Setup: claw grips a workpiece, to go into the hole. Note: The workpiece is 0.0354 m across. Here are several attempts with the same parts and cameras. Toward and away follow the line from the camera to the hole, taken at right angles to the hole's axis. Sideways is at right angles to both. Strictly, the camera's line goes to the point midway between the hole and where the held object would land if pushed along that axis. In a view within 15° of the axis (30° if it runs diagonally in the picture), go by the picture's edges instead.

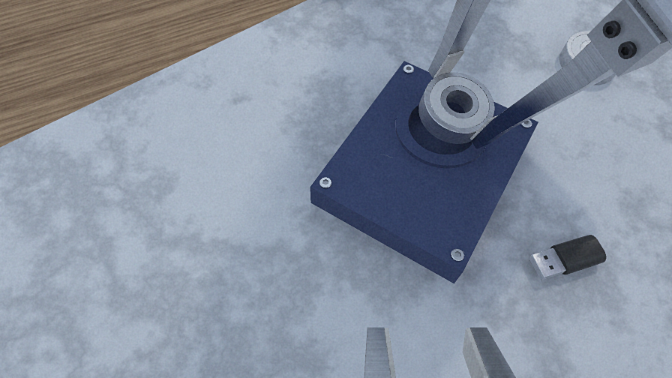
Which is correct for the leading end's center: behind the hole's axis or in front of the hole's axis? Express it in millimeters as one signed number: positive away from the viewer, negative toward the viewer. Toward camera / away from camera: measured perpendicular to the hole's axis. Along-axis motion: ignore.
+2.9
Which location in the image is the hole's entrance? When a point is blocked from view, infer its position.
[442, 126]
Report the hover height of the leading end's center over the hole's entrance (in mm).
8.5

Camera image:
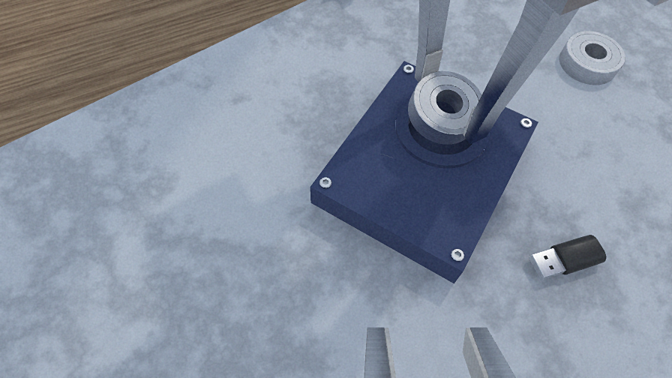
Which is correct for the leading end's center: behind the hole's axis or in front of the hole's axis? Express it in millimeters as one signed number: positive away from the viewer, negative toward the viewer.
-1.7
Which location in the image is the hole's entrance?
[442, 126]
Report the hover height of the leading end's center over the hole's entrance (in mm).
11.7

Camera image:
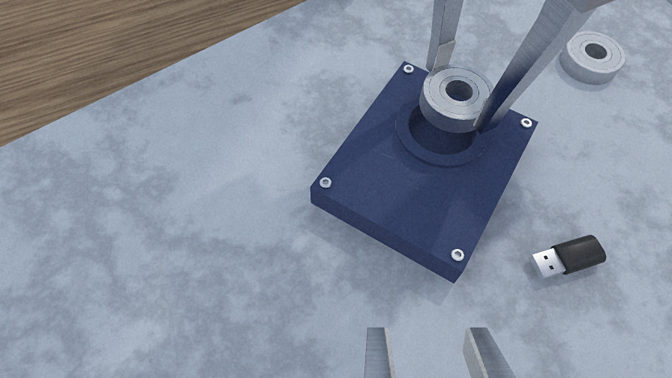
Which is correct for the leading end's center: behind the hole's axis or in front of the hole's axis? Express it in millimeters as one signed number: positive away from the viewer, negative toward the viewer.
+5.7
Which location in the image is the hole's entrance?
[442, 126]
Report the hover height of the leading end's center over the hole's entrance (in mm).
11.8

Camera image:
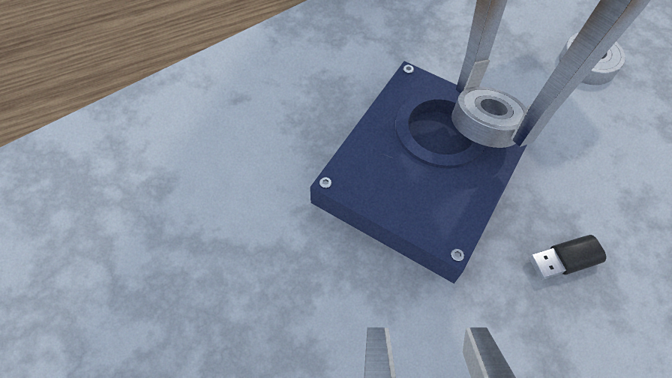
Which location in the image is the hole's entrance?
[442, 126]
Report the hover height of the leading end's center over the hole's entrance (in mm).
9.4

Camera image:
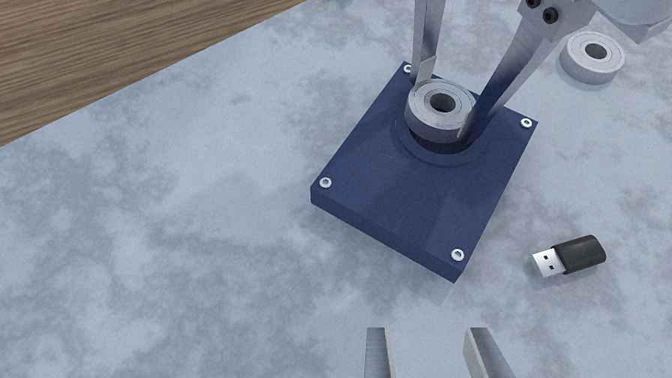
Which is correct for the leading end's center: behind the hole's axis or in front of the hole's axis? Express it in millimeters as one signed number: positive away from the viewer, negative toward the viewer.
+3.5
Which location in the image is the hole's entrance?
[442, 126]
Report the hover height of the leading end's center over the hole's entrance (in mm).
1.6

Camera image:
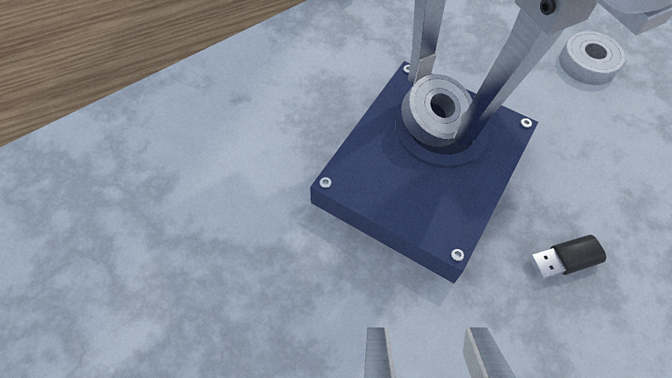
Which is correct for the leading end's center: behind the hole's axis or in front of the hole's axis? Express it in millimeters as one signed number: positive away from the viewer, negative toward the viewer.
+0.5
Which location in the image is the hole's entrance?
[442, 126]
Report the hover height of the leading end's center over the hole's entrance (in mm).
5.8
